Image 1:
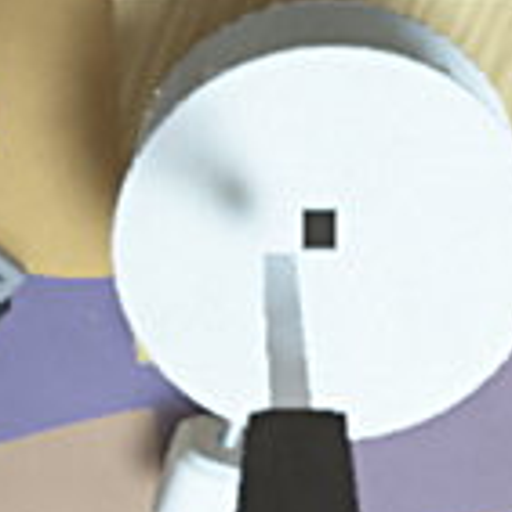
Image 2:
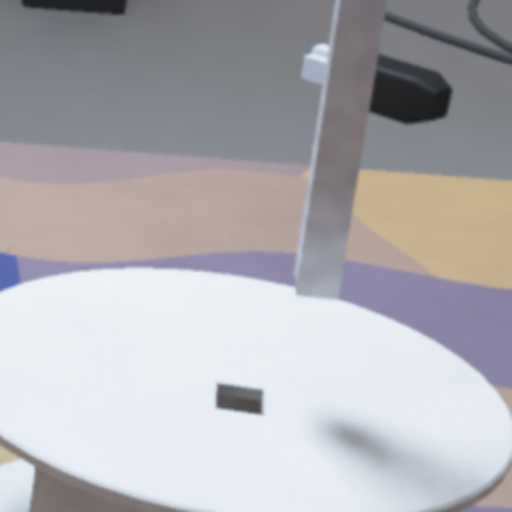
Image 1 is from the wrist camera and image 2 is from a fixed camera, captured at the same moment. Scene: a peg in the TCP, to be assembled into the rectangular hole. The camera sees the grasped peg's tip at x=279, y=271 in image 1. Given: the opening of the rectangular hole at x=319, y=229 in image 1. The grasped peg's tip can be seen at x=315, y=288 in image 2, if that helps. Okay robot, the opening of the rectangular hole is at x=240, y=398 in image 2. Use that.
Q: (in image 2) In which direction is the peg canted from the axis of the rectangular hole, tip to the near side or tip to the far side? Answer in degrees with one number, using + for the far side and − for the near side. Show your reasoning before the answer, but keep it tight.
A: If it were straight, the peg would be seen about 69° from end-on
It's seen about 66° from end-on
Its back end leans 69 - 66 = 3° to the near side, so its tip points to the far side
Final answer: 3
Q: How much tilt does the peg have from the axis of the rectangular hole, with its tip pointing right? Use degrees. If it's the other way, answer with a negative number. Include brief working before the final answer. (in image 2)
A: Tip at x=315, y=288
30 mm back along its center line: x=350, y=68
If it were straight, that would be at x=358, y=66
The difference has a component of 7.9 px left
At about 8.34 px/mm, that's 7.9 / 8.34 = 0.9 mm
Its back end leans asin(0.9 / 30) = 2° that way, so its tip points right
Final answer: 2
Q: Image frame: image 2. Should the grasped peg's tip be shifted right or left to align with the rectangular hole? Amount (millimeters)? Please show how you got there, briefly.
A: Tip at x=315, y=288, rectangular hole at x=240, y=398
Gap along the axis ≈ 17.3 mm
Pushed straight in, it lands at x=292, y=406
Its miss has a component of 53.3 px right
Scale that way ≈ 7.64 px/mm
Offset = 53.3 / 7.64 = 7.0 mm
Final answer: left, 7.0 mm
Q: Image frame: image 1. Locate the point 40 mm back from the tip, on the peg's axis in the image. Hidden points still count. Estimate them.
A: x=288, y=386
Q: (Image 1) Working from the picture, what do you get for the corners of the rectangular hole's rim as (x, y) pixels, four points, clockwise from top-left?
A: x=300, y=208, x=337, y=207, x=337, y=251, x=300, y=251
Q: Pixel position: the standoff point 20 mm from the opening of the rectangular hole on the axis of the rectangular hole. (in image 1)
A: x=322, y=279
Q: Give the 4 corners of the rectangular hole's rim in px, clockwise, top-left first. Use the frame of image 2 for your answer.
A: x=216, y=381, x=264, y=388, x=264, y=415, x=215, y=408
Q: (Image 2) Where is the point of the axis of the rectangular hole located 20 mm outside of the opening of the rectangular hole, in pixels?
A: x=264, y=261
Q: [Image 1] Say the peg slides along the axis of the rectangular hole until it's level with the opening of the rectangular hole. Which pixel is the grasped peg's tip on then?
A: x=279, y=229
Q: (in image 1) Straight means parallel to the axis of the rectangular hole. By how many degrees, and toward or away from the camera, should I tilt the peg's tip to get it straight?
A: 2 degrees, toward the camera.
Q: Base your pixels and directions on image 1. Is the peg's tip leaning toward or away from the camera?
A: It's leaning away from the camera.
